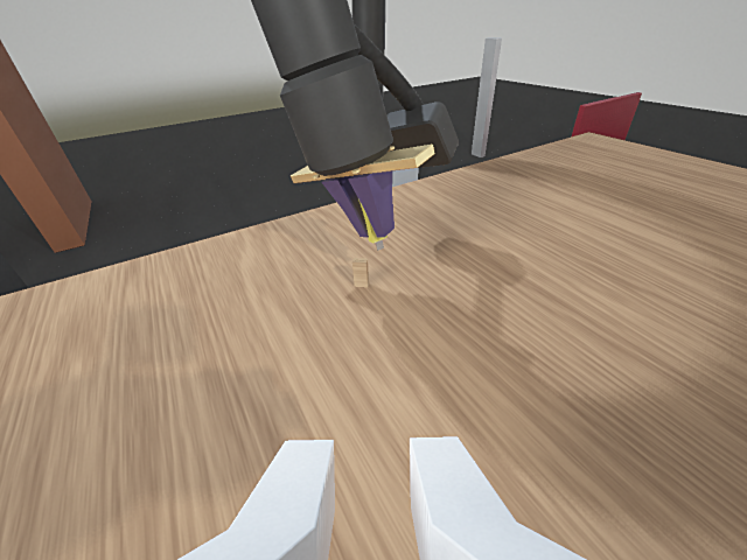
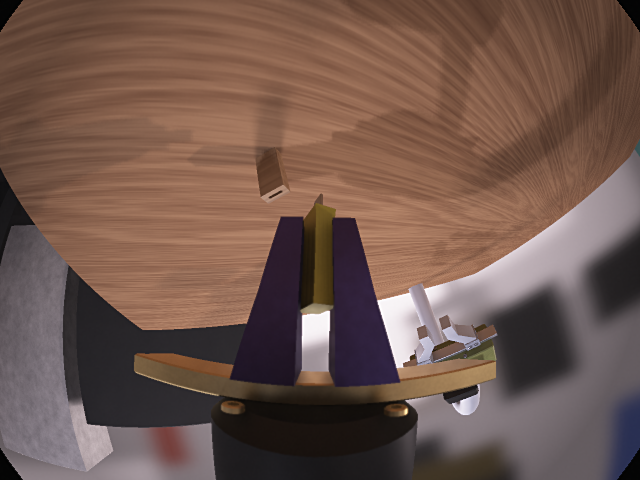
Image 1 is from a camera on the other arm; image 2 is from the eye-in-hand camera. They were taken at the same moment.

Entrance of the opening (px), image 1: [359, 260]
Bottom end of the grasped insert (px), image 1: [380, 249]
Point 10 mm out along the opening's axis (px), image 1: [359, 249]
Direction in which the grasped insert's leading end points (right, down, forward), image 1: [0.23, 0.88, 0.42]
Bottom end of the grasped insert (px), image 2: [318, 198]
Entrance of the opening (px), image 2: [275, 194]
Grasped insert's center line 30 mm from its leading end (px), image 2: [316, 278]
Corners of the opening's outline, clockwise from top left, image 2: [267, 197], [281, 190], [283, 191], [269, 198]
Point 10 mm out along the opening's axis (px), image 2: [279, 214]
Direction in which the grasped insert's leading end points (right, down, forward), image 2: [0.01, -0.87, 0.50]
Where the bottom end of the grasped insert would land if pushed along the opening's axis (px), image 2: [311, 175]
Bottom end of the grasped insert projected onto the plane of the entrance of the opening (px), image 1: [381, 261]
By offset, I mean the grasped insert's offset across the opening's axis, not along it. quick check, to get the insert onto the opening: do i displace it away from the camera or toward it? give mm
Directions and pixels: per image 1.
away from the camera, 3 mm
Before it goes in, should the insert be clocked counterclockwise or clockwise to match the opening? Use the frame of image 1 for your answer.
clockwise
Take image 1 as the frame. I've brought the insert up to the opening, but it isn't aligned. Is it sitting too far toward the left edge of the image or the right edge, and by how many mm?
The right edge, 16 mm
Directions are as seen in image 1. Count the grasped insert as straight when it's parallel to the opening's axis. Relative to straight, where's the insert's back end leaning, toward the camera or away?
It's leaning away from the camera.
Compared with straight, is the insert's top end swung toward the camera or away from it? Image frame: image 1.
The top end is swung away from the camera.
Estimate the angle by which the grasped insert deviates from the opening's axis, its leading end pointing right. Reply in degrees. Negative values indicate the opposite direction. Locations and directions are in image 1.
11
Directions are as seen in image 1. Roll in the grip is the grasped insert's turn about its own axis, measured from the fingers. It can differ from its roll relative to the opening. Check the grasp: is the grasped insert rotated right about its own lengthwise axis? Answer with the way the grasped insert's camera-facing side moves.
No
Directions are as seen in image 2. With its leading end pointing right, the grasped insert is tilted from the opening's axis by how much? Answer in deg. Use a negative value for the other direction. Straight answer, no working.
15
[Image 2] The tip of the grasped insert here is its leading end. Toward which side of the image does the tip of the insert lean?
Right
